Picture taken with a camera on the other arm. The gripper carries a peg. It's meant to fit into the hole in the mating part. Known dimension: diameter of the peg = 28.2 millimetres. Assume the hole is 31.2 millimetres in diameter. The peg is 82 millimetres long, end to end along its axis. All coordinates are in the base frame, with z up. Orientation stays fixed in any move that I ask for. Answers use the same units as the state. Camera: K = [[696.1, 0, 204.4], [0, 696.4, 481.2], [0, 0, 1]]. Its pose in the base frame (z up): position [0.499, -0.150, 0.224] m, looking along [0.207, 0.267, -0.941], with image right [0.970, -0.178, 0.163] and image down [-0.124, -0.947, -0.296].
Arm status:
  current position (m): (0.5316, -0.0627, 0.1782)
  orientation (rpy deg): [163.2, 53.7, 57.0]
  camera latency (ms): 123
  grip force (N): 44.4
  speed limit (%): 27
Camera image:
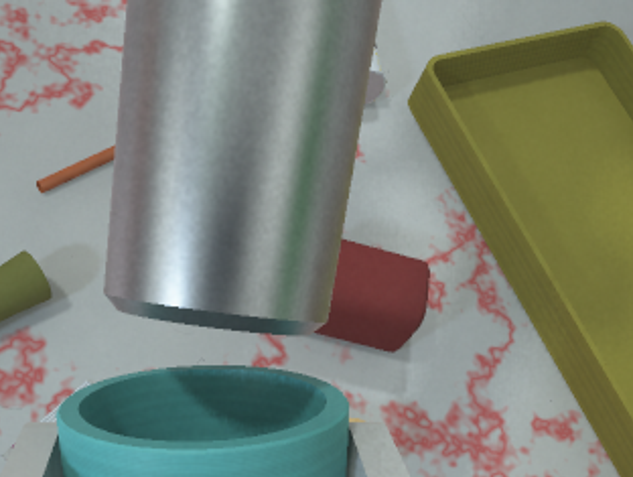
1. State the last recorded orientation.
[163.2, 53.7, 57.0]

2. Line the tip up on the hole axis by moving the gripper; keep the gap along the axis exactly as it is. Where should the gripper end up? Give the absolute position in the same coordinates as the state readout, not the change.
(0.5289, -0.0650, 0.1809)
